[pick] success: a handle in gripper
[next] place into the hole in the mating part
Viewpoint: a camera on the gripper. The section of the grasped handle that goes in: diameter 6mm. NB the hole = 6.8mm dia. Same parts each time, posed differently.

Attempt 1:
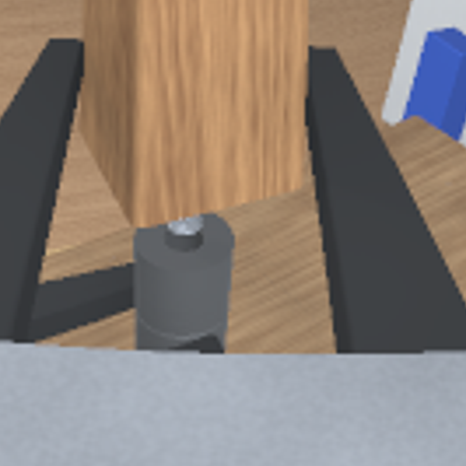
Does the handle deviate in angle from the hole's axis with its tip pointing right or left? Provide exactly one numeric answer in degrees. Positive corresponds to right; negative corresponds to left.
0.0

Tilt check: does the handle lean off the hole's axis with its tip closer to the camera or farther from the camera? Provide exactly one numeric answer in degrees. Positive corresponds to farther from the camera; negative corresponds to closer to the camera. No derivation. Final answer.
0.0
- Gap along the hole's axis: 3.0 mm

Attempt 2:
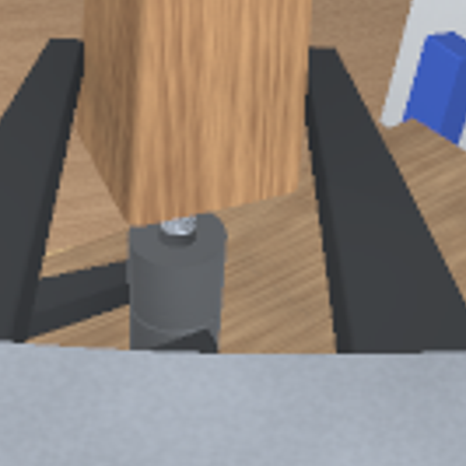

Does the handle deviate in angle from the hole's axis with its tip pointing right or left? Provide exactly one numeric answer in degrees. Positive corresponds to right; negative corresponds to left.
-2.0

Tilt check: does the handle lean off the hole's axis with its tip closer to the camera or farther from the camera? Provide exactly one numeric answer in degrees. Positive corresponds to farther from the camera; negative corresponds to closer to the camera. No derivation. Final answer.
+0.1
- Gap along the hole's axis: 4.4 mm

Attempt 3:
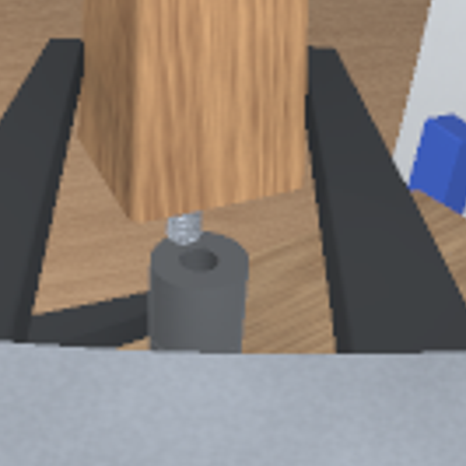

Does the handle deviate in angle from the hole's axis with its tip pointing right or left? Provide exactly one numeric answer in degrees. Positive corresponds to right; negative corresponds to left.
0.0

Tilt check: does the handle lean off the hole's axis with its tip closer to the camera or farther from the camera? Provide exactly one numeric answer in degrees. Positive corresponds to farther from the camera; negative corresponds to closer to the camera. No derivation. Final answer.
0.0
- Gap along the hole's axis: 7.5 mm
